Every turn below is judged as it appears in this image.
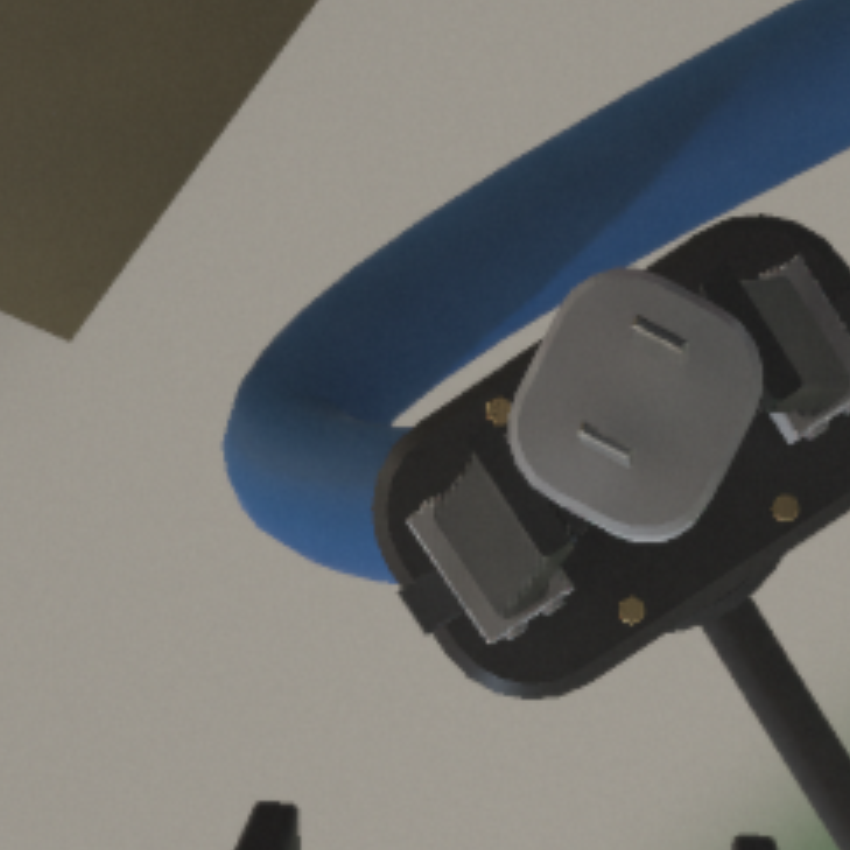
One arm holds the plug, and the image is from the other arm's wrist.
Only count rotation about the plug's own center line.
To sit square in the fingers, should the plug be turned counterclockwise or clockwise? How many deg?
clockwise, 29 degrees

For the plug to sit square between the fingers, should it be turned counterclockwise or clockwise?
clockwise
